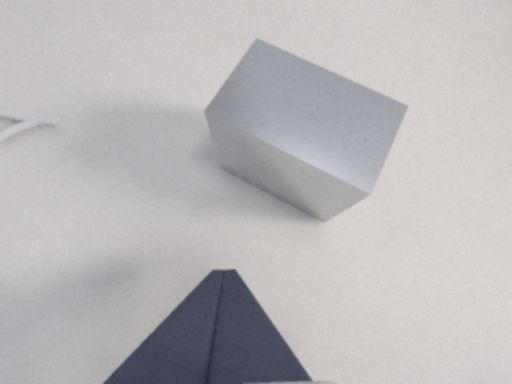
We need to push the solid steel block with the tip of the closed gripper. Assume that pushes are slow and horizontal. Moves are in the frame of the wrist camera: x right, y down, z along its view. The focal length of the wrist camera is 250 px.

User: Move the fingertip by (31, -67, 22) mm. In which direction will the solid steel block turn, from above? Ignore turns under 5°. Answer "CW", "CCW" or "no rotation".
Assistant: CW

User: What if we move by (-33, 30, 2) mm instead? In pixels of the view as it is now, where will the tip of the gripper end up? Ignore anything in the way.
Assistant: (145, 342)

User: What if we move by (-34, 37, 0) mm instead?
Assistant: (141, 364)
